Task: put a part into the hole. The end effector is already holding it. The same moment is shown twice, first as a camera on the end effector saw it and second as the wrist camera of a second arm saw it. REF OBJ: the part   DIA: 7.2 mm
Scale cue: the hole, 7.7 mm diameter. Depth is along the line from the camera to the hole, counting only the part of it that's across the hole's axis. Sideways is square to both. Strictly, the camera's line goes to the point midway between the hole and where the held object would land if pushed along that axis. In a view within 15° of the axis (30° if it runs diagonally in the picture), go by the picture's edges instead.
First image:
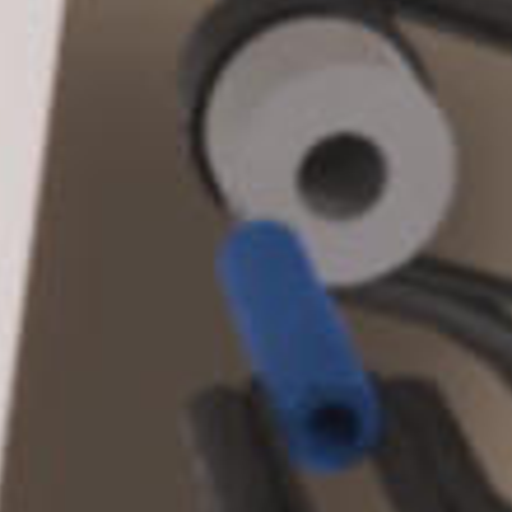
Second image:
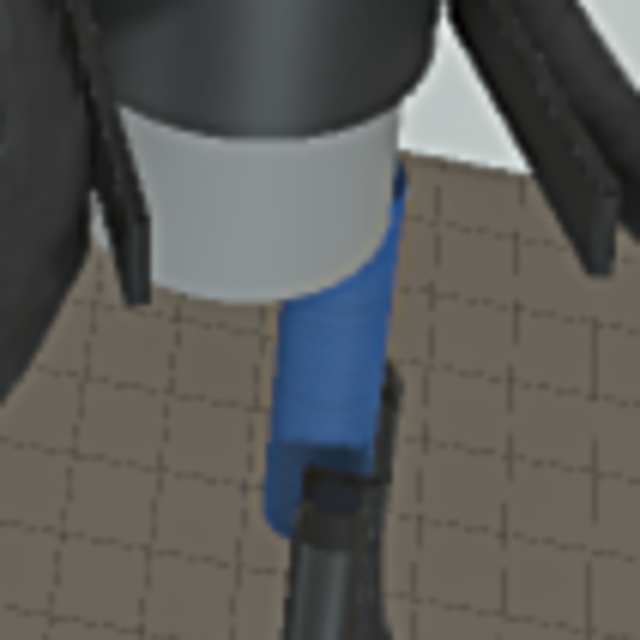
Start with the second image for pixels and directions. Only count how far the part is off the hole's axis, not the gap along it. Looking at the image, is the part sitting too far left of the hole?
No

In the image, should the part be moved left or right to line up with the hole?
Left

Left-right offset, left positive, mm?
-7 mm

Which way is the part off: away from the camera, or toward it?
away
